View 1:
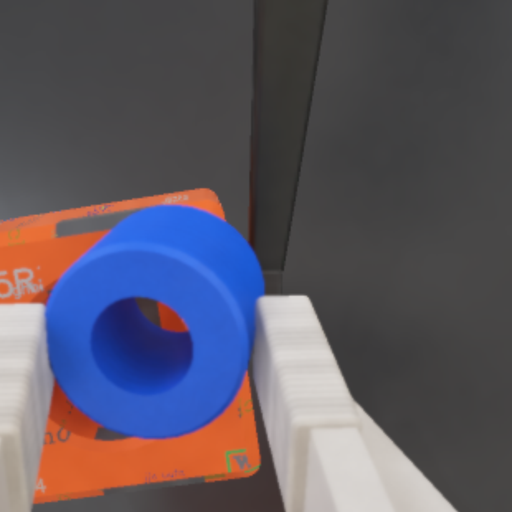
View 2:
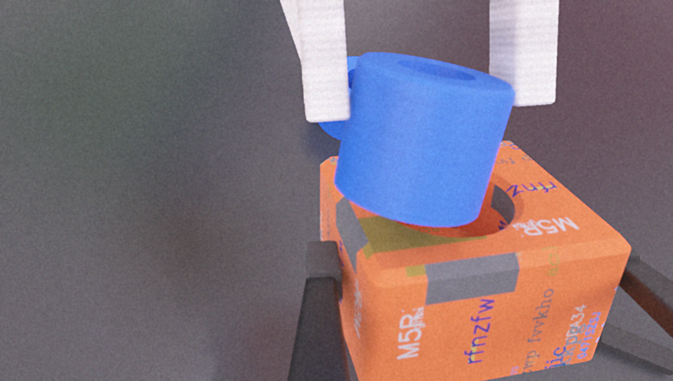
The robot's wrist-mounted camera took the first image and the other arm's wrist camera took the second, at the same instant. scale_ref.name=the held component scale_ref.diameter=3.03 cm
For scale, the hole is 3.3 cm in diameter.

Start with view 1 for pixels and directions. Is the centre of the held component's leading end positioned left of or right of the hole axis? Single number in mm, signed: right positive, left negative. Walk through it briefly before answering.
Leading end at (175, 290), hole at (104, 361)
Gap along the axis ≈ 10.4 mm
Pushed straight in, it lands at (176, 279)
Its miss has a component of 72.0 px right
Scale that way ≈ 5.33 px/mm
Offset = 72.0 / 5.33 = 13.5 mm
Answer: 13.5
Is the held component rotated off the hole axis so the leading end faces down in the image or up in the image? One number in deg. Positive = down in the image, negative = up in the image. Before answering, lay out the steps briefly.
Leading end at (175, 290)
20 mm back along its center line: (149, 332)
If it were straight, that would be at (173, 317)
The difference has a component of 16.7 px down in the image
At about 6.59 px/mm, that's 16.7 / 6.59 = 2.5 mm
Its back end leans asin(2.5 / 20) = 7° that way, so its leading end points up in the image
Answer: -7
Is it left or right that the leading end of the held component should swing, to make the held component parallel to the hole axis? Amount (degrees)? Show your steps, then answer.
Leading end at (175, 290)
20 mm back along its center line: (149, 332)
If it were straight, that would be at (173, 317)
The difference has a component of 23.6 px left
At about 6.77 px/mm, that's 23.6 / 6.77 = 3.5 mm
Its back end leans asin(3.5 / 20) = 10° that way, so its leading end points right
Answer: 10° left
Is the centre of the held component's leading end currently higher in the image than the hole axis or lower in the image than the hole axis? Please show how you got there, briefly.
Leading end at (175, 290), hole at (104, 361)
Gap along the axis ≈ 10.4 mm
Pushed straight in, it lands at (176, 279)
Its miss has a component of 83.1 px up in the image
Scale that way ≈ 5.2 px/mm
Offset = 83.1 / 5.2 = 16.0 mm
Answer: Higher
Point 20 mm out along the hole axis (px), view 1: (91, 396)
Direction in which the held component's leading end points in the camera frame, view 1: [0.24, -0.28, 0.93]
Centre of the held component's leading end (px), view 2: (406, 192)
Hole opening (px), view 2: (446, 194)
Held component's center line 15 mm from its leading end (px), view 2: (423, 122)
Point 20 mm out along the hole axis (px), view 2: (456, 117)
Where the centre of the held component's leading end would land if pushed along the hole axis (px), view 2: (402, 233)
